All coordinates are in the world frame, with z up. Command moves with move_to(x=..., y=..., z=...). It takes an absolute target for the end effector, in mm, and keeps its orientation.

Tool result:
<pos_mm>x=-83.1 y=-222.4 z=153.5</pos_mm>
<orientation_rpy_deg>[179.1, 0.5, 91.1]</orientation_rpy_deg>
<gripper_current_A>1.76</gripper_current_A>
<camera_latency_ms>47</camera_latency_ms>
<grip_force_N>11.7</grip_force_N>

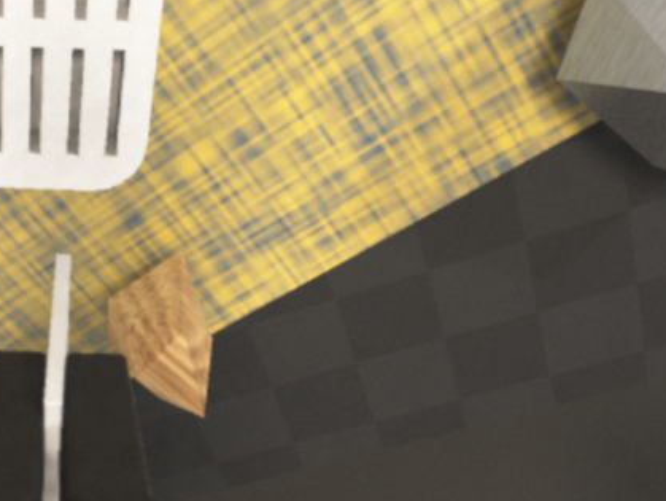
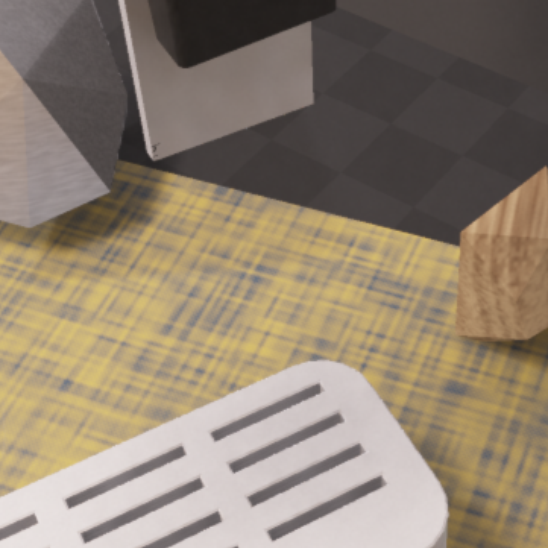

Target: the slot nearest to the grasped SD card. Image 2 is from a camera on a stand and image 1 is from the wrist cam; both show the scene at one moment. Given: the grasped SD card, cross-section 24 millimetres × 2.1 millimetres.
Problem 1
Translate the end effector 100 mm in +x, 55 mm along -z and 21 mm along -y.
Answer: move_to(x=16.9, y=-243.4, z=98.5)
